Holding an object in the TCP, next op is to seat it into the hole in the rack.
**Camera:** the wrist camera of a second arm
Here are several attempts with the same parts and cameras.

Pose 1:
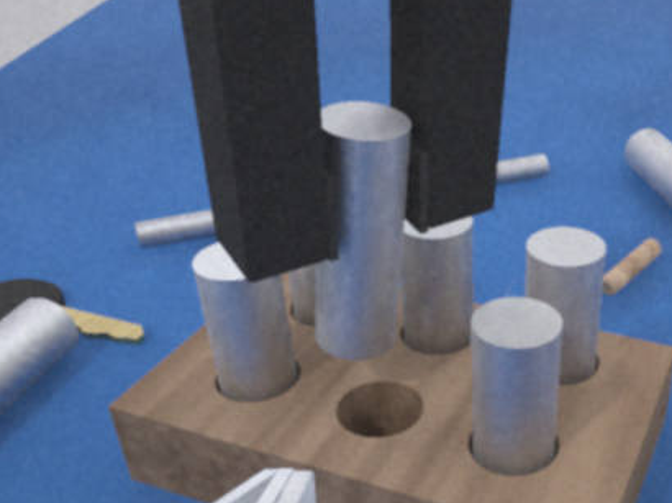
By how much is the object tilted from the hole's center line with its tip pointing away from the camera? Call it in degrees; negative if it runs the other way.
+3
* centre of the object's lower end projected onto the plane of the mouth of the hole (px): [361, 386]

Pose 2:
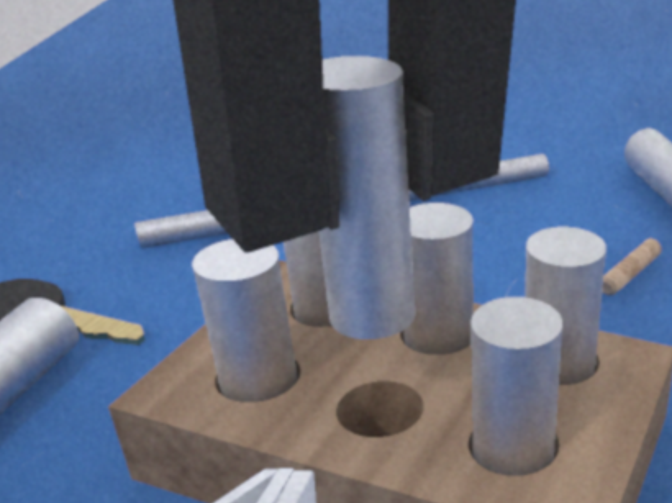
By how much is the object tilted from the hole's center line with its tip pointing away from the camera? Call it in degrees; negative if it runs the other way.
0
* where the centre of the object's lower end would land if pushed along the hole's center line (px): [381, 409]

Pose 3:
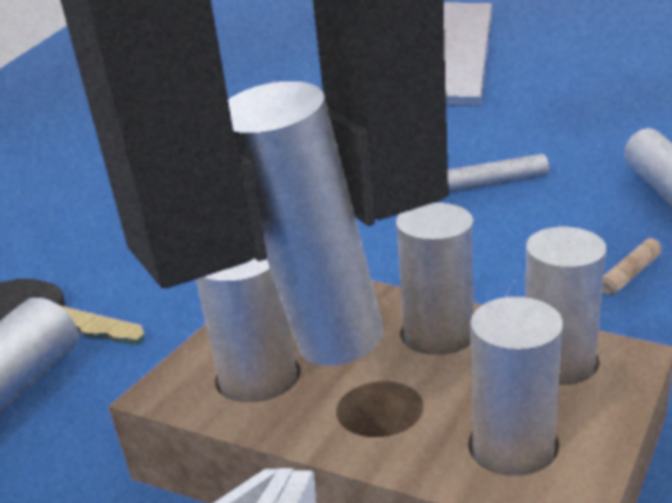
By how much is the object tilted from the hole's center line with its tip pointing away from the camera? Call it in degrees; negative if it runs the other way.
+5
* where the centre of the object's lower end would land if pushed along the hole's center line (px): [351, 425]

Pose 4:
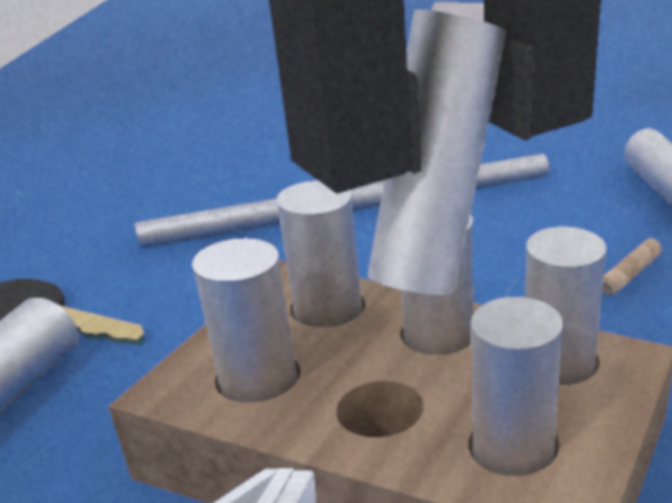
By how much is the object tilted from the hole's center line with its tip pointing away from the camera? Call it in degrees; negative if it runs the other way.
-21
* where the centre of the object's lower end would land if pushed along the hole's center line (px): [419, 414]
